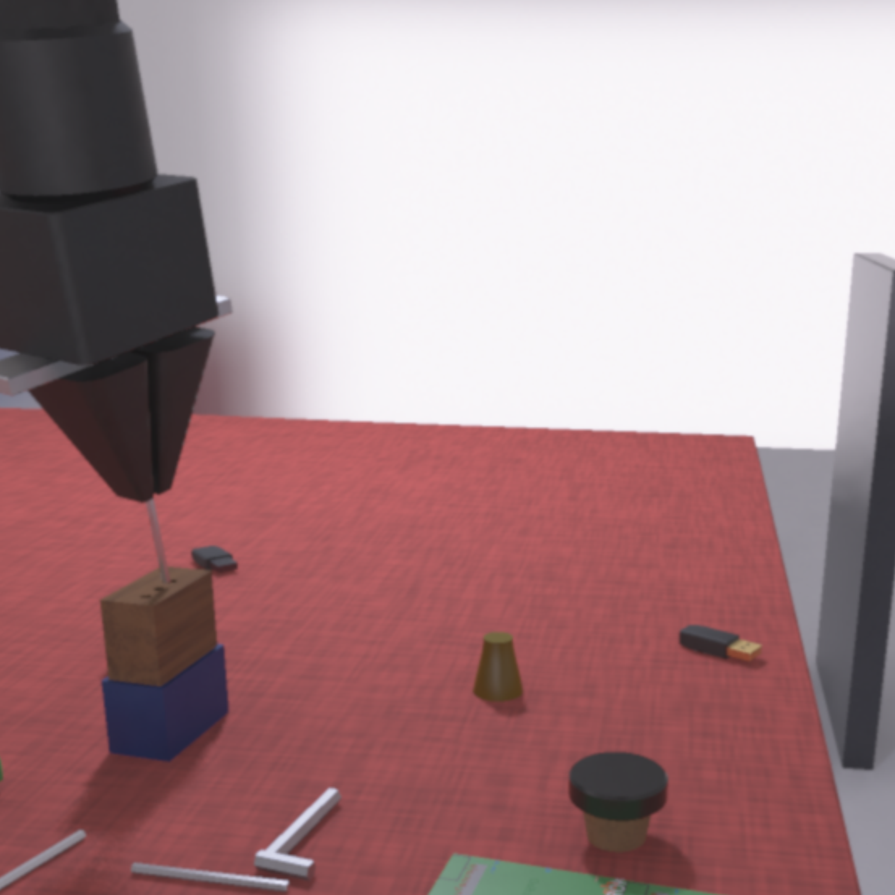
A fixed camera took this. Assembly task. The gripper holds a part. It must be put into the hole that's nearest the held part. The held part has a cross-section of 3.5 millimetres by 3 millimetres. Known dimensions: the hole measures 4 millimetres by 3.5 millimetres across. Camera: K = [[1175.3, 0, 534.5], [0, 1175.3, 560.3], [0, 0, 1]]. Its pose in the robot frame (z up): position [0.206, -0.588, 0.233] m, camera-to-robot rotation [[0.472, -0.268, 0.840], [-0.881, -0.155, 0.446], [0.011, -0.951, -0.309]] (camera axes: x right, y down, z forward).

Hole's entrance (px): (159, 588)
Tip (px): (166, 581)
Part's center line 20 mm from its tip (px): (156, 535)
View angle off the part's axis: 63 degrees
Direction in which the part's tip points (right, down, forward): [0.03, 0.88, 0.47]
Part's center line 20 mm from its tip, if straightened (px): (161, 532)
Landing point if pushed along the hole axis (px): (166, 587)
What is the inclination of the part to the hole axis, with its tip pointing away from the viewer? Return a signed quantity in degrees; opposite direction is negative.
9
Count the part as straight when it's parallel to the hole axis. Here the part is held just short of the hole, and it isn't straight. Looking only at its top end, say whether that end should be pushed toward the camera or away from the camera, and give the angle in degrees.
Away from the camera, 9°
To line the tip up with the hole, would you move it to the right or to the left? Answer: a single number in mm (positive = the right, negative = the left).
-3
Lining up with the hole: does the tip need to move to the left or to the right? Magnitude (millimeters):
3 mm left
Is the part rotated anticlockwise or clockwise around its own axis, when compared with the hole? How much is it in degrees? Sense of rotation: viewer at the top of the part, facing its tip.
Hard to tell from this view: somewhere between 71 degrees clockwise and 9 degrees anticlockwise. I'd look again from closer, or from another side.
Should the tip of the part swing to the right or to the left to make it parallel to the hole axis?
Left
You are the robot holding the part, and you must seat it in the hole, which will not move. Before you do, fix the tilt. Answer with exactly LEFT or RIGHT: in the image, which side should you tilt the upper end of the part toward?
RIGHT
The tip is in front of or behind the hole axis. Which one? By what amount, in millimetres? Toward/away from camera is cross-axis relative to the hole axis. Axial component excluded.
1 mm behind
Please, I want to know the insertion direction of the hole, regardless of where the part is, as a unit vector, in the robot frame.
[0.00, 0.00, -1.00]
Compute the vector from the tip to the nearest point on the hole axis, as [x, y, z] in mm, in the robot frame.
[-2.7, 1.3, 0.0]
